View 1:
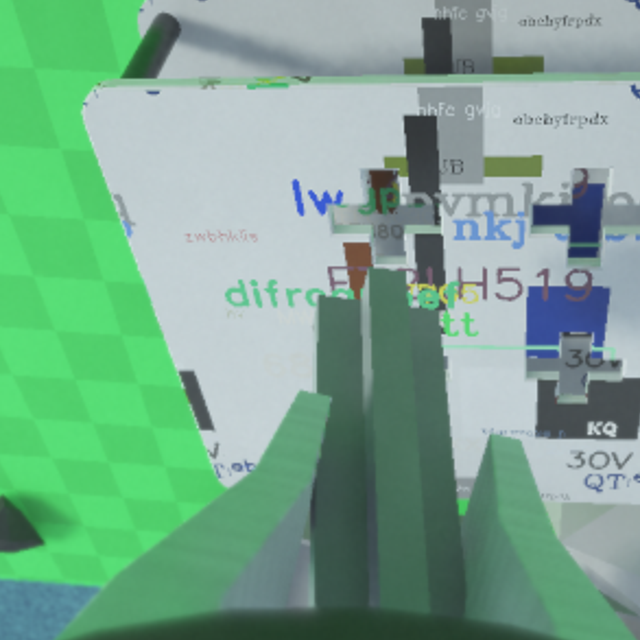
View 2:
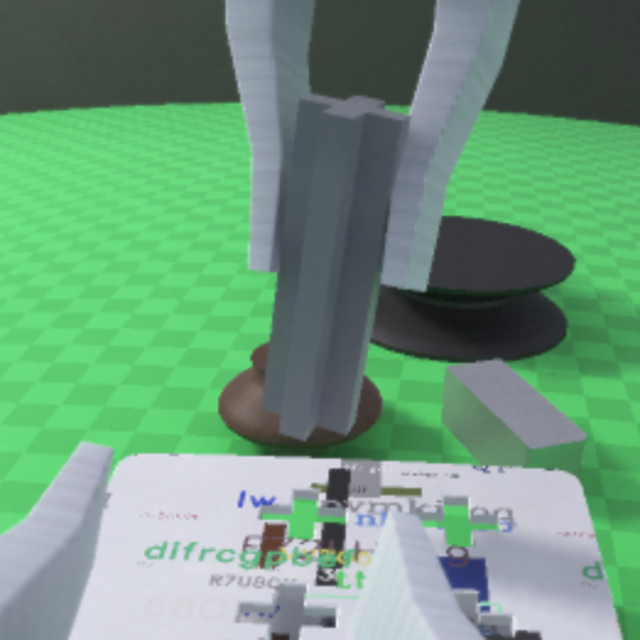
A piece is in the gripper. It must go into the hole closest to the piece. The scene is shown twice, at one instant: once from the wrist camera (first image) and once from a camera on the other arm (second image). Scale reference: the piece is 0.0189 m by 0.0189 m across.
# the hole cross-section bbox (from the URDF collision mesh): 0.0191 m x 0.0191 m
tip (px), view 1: [376, 316]
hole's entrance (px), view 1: [385, 220]
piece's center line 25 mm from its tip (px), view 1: [381, 439]
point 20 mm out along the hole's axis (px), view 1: [371, 295]
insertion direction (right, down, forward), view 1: [0.08, -0.79, 0.61]
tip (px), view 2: [308, 415]
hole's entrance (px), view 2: [303, 512]
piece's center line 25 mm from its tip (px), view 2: [324, 308]
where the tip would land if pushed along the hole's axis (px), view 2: [309, 513]
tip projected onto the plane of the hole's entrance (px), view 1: [393, 221]

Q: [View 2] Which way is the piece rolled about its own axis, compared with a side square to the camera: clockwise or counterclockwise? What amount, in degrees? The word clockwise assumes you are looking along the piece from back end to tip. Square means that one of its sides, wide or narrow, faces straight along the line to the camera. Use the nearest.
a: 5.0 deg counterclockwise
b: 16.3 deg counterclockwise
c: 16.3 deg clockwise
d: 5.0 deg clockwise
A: c

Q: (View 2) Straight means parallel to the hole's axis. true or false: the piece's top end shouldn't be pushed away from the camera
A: false

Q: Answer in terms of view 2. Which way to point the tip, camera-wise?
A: Toward the camera.

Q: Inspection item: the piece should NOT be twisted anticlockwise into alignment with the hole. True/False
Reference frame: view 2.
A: False

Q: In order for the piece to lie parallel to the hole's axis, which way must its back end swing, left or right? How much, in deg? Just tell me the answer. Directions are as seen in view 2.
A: left, 7.8 deg

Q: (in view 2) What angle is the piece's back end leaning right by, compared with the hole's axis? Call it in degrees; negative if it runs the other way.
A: +7.8

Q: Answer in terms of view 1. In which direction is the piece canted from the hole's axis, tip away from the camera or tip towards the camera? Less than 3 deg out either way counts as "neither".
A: neither
